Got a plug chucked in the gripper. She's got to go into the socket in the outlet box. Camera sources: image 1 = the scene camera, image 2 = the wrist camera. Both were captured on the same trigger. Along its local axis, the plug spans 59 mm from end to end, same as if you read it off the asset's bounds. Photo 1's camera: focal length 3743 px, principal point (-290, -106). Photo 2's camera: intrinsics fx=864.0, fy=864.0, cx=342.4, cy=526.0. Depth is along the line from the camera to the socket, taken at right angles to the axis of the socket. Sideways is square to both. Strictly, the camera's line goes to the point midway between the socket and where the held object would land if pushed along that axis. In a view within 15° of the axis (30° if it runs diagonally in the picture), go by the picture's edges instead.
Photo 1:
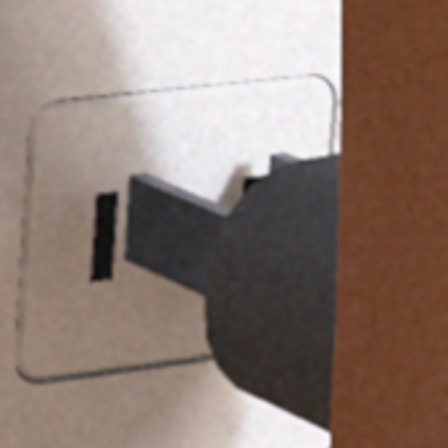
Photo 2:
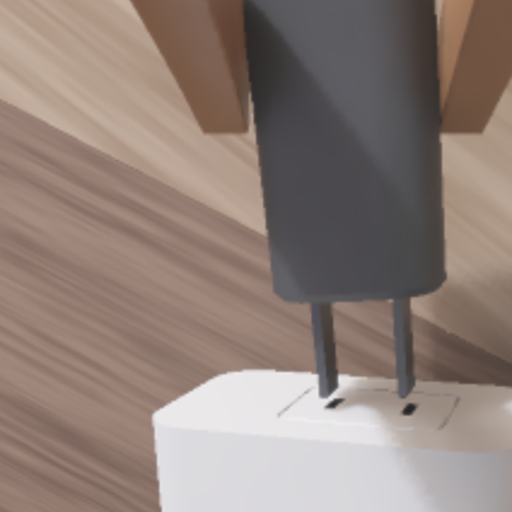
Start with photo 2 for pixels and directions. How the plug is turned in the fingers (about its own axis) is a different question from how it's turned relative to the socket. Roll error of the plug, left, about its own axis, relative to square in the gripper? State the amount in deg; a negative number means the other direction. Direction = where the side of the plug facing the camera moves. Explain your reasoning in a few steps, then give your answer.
Across its tip, its midline runs from (325, 394) to (411, 393)
Square in the fingers, that would run from (323, 397) to (412, 389)
So it's rolled about 15° left
Answer: +15
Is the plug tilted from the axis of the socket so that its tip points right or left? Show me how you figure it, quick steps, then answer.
Tip at (367, 393)
50 mm back along its center line: (340, 36)
If it were straight, that would be at (371, 34)
The difference has a component of 31.5 px left
At about 7.34 px/mm, that's 31.5 / 7.34 = 4.3 mm
Its tail end leans asin(4.3 / 50) = 5° that way, so its tip points right
Answer: Right
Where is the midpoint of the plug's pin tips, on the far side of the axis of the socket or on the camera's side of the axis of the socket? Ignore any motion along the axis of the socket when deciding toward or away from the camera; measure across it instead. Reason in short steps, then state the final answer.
Photo 2: tip at (367, 393), socket at (371, 406)
Photo 1: tip at (202, 203), socket at (178, 228)
Let g be the gap along the axis, d the offset away from photo 2's camera, and s the offset to the right in photo 2
s ≈ -0.6 mm
In photo 2 it looks 2.0 mm out along the axis: 0.96 g + 0.27 d = 2.0
In photo 1 it looks -2.3 mm across the axis (down is positive): 0.73 d + 0.68 s = -2.3
Solving: g = 2.8 mm, d = -2.6 mm
Answer: Camera's side
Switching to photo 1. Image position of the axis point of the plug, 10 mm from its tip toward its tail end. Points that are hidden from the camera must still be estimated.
(291, 241)
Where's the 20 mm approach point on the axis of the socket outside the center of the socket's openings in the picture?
(339, 315)
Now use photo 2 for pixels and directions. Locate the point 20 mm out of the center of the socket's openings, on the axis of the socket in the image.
(373, 280)
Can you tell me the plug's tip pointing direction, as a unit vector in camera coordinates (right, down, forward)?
[0.09, 0.92, 0.39]
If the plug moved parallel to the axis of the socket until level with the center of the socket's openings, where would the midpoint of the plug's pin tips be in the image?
(367, 410)
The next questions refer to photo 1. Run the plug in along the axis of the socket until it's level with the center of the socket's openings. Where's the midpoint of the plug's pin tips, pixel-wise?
(180, 192)
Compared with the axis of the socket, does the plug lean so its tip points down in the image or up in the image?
Down
